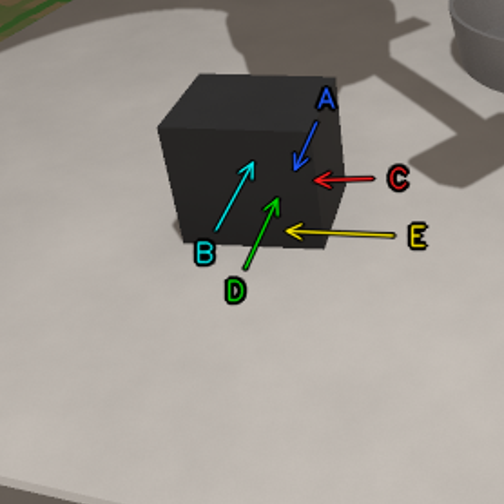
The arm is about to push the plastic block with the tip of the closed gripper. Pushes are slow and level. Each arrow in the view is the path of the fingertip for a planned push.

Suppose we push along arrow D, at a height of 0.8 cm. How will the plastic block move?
It slides, and turns counterclockwise by about 25° (seen from above).
